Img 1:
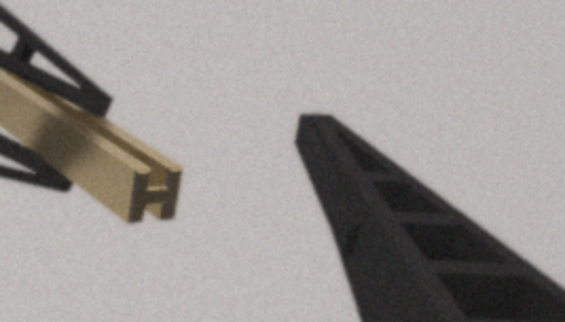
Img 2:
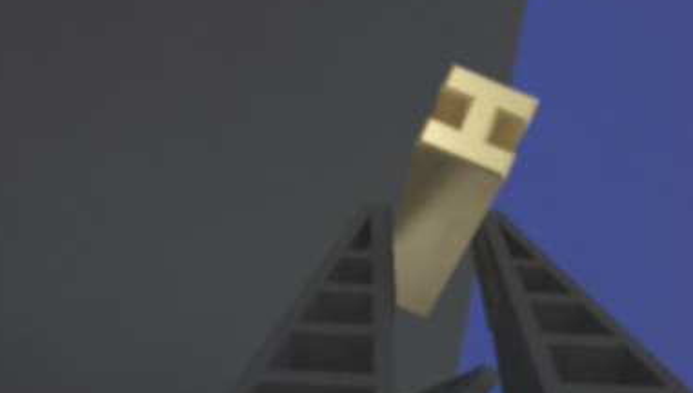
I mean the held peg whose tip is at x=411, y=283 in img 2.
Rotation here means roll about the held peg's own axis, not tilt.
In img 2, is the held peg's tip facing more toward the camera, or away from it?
away

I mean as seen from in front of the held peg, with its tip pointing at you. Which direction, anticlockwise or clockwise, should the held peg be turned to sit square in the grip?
clockwise

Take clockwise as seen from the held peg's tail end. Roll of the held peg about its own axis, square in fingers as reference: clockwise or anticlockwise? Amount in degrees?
21.4° clockwise

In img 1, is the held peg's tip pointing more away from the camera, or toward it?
toward
